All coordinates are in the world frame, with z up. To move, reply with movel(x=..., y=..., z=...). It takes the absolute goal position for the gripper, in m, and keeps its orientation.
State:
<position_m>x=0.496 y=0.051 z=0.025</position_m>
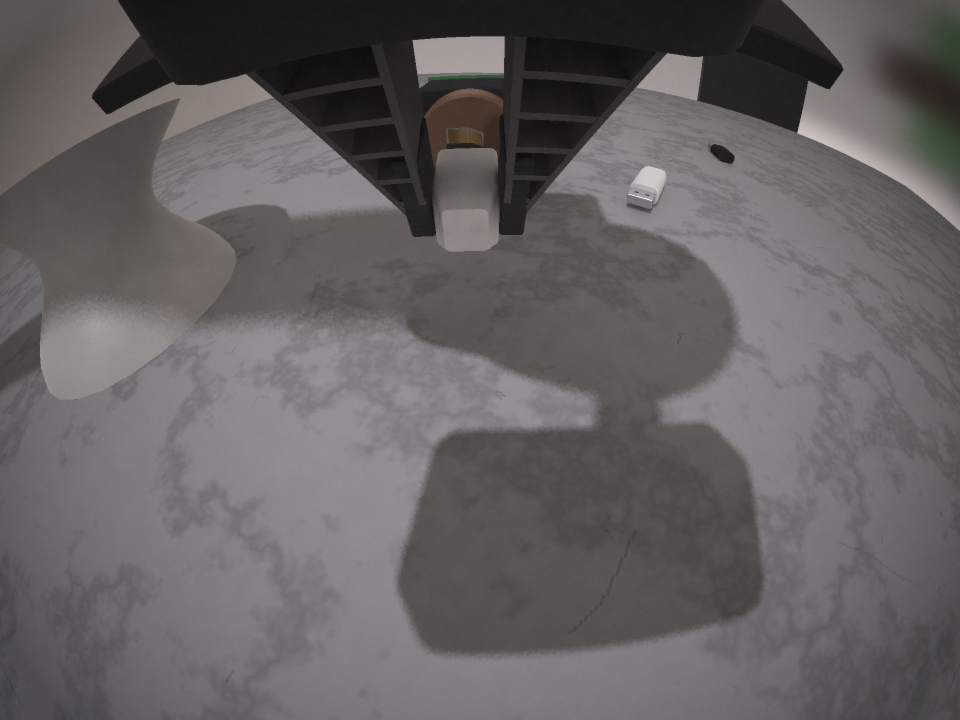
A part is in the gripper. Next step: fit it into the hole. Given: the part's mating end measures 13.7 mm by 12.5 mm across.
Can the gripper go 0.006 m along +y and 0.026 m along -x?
movel(x=0.470, y=0.057, z=0.025)
